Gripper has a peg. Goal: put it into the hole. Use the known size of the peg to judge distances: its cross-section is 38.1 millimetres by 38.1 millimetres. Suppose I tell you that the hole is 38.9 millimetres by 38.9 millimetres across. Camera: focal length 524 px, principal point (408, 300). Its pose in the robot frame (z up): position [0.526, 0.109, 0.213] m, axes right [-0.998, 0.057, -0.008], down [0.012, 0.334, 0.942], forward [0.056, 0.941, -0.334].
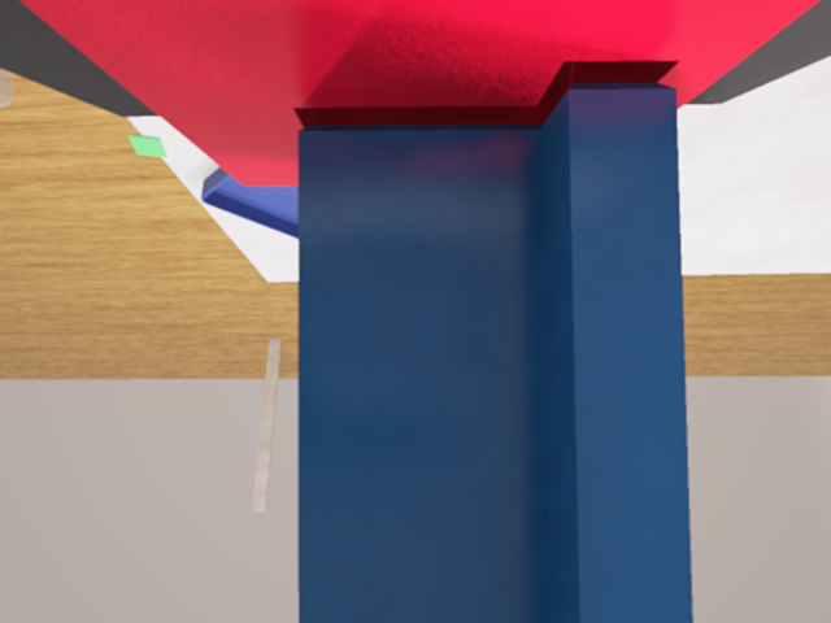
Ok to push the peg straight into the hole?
Yes. It's lined up and straight, so guide it straight in.
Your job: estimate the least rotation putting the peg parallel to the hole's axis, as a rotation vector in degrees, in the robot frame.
[0, 0, 0]
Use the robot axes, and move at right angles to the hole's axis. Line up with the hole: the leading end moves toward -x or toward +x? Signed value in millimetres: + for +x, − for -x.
0
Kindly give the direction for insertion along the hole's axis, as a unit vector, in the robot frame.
[0.00, -0.30, -0.95]
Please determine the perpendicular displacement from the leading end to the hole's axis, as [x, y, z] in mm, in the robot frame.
[0.1, 0.0, 0.0]
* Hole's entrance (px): (455, 134)
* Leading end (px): (456, 146)
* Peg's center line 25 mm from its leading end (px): (459, 337)
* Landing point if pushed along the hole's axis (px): (456, 134)
